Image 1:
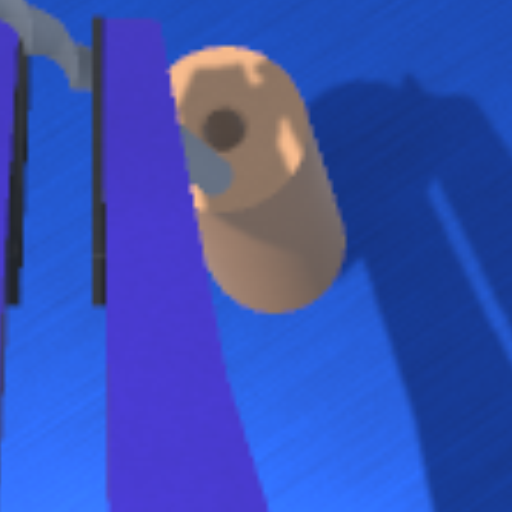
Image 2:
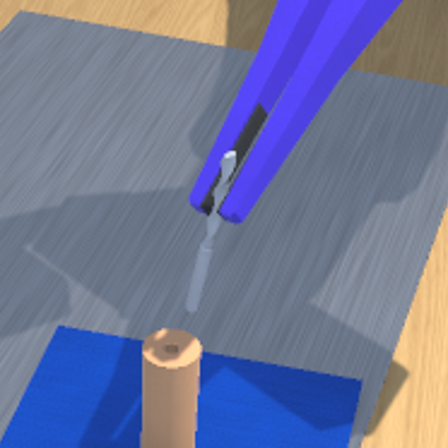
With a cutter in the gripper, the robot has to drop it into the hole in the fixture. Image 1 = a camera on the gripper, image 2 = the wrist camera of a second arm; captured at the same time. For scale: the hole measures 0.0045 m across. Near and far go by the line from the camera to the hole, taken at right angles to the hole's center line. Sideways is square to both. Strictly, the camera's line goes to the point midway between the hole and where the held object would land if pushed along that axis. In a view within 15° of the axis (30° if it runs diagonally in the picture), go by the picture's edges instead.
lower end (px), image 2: (191, 308)
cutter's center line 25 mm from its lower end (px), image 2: (207, 245)

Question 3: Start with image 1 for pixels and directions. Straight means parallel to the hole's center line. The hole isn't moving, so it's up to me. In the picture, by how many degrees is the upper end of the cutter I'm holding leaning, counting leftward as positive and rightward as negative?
10°

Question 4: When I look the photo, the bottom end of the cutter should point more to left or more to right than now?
left
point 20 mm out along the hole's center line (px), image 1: (196, 67)
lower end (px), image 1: (216, 177)
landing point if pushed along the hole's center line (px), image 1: (229, 204)
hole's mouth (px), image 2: (171, 347)
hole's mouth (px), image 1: (223, 127)

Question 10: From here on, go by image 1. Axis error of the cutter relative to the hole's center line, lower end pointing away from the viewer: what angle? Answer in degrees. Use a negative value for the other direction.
-5

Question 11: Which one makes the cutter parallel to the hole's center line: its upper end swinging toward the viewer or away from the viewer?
toward

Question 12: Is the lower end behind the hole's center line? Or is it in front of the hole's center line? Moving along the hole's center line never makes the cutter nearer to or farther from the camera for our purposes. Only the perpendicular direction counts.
in front

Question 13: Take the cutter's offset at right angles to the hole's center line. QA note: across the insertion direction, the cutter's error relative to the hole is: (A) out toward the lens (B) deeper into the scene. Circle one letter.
A
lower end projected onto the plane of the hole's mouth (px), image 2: (189, 335)
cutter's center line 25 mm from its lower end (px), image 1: (124, 104)

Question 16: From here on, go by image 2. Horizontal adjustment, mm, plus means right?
-5.4 mm
